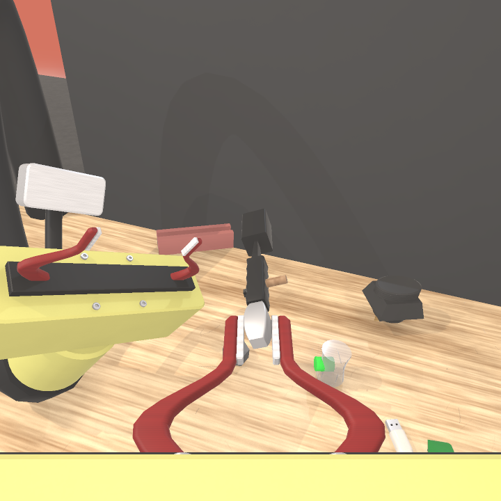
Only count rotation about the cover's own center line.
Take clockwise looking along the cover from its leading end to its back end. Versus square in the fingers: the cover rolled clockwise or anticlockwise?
clockwise
